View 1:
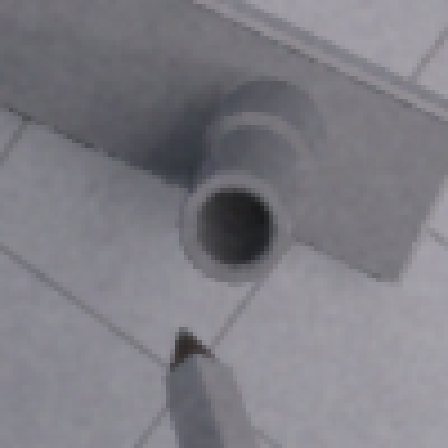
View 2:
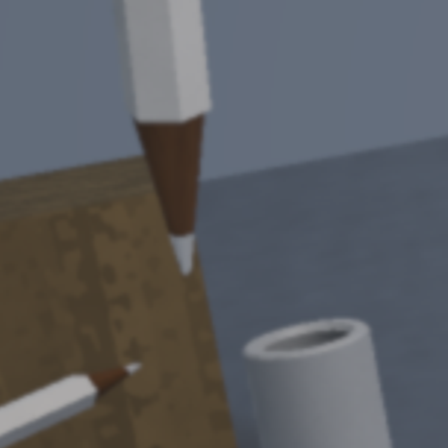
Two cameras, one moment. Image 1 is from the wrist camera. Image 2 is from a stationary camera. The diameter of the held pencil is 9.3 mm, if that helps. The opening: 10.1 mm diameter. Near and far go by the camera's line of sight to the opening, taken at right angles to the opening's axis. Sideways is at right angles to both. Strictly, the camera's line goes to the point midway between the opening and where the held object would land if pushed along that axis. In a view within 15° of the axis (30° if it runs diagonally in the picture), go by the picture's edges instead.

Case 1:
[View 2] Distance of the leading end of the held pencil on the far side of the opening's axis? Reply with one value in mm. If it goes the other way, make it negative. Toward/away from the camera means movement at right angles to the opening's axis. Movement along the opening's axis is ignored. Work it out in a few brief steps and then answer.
View 2: leading end at [186, 272], opening at [305, 336]
View 1: leading end at [182, 329], opening at [233, 229]
Let g be the gap along the axis, d the offset away from view 2's camera, and s the offset to the right in view 2
s ≈ -11.7 mm
In view 2 it looks 10.2 mm out along the axis: 0.97 g + 0.24 d + 0.01 s = 10.2
In view 1 it looks -1.4 mm across the axis (right is positive): -0.96 d + 0.29 s = -1.4
Solving: g = 11.1 mm, d = -2.1 mm
Final answer: -2.1
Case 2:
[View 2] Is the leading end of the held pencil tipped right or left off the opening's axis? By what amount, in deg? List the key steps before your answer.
Leading end at [186, 272]
20 mm back along its center line: [168, 112]
If it were straight, that would be at [152, 105]
The difference has a component of 15.1 px right
At about 9.34 px/mm, that's 15.1 / 9.34 = 1.6 mm
Its rear end leans asin(1.6 / 20) = 5° that way, so its leading end points left
Final answer: 5° left
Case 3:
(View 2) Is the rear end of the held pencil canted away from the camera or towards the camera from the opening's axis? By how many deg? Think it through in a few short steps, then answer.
If it were straight, the held pencil would be seen about 79° from end-on
It's seen about 66° from end-on
Its rear end leans 79 - 66 = 13° towards the camera, so its leading end points away from the camera
Final answer: 13° towards
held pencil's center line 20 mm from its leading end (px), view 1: [199, 388]
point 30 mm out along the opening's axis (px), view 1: [209, 288]
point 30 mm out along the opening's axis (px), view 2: [259, 94]
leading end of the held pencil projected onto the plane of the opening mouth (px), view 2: [204, 361]
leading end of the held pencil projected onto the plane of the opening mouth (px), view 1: [191, 306]
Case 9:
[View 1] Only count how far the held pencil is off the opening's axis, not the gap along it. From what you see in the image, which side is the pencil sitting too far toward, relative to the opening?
The left
